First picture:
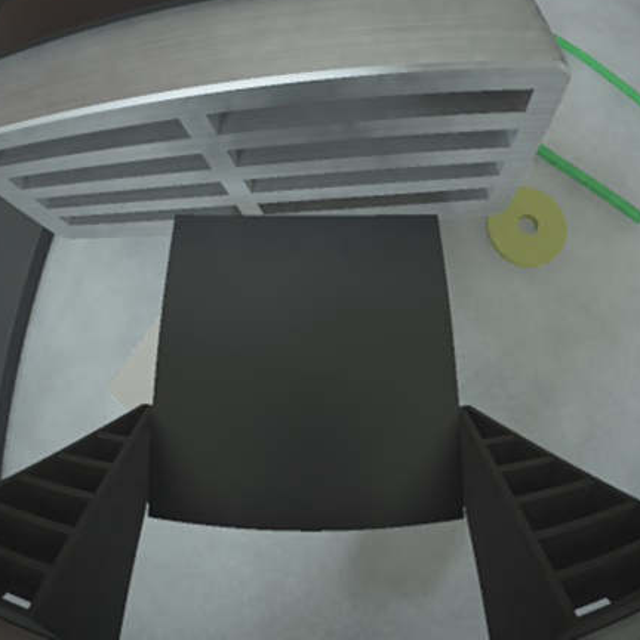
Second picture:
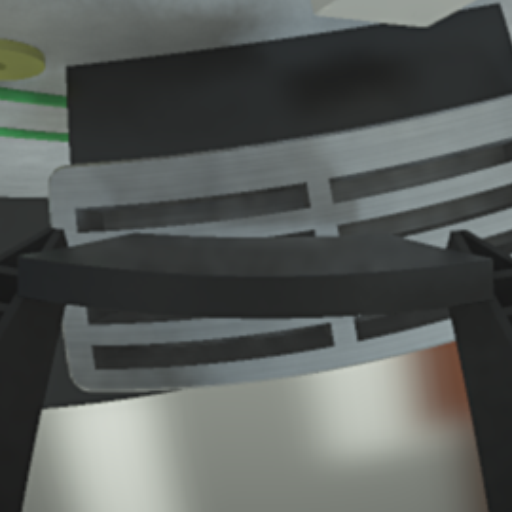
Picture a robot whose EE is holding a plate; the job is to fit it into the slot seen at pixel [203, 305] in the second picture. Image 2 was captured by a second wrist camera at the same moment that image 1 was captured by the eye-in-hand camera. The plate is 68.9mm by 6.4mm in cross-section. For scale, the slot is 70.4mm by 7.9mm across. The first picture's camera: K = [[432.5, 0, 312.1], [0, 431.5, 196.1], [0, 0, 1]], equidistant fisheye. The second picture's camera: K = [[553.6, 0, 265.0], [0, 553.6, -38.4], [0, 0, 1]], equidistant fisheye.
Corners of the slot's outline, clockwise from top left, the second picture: (84, 300), (323, 275), (327, 301), (88, 325)
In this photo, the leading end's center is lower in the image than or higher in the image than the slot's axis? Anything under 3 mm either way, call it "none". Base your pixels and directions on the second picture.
Higher
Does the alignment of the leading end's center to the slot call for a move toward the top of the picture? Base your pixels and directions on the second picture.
No
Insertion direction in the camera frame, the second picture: [0.00, 0.46, 0.89]
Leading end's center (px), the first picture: (305, 220)
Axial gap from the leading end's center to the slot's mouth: 10.7 mm
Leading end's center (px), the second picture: (259, 248)
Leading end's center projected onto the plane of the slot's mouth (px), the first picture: (306, 184)
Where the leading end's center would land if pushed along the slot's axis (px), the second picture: (260, 247)
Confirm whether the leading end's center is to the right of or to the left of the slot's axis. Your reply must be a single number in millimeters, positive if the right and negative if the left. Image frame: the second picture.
16.2
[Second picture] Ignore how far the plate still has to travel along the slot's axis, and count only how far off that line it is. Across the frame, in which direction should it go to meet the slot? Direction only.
left
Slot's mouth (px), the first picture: (373, 147)
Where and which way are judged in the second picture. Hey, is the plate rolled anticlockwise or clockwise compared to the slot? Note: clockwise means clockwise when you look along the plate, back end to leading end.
Clockwise
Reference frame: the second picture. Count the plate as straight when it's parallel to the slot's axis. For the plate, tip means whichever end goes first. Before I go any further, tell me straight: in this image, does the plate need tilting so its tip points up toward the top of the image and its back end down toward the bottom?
No
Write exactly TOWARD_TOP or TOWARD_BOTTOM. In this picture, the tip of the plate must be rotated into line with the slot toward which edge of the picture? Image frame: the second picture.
TOWARD_BOTTOM
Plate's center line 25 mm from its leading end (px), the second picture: (258, 258)
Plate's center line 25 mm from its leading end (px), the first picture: (305, 313)
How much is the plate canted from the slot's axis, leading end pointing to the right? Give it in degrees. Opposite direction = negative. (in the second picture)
0
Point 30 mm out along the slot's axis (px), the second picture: (189, 323)
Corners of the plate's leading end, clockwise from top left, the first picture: (175, 214), (437, 213), (431, 224), (181, 225)
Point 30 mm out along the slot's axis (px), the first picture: (382, 268)
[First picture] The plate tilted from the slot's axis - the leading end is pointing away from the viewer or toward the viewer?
Away
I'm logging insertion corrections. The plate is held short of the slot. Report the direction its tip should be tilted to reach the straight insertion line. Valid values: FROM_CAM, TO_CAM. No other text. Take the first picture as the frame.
TO_CAM
